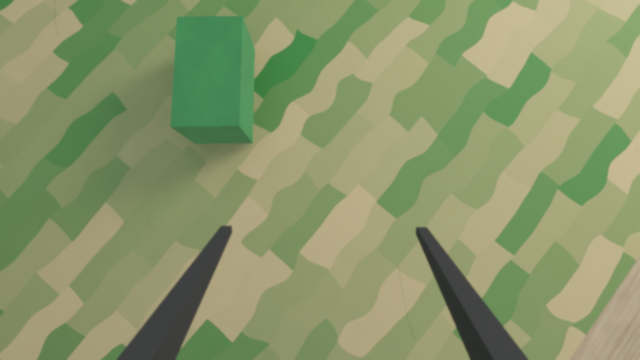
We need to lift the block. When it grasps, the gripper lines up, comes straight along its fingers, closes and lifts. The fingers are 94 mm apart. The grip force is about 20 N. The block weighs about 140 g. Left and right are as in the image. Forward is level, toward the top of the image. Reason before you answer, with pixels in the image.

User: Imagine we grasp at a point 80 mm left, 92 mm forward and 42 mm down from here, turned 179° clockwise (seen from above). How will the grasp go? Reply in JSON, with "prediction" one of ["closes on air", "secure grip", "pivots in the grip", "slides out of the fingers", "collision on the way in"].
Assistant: Open fingertips: [135, 93] and [273, 91]
Their height above the table: 41 mm
Way in: clear.
The fingers overlap it by 4 mm from their tips.
Width at the pads: 45 mm
Once gripped, the pads press on it head-on.
Weight: about 140 g
Center of mass: [217, 83]
The pads can hold that.
Answer: {"prediction": "secure grip"}
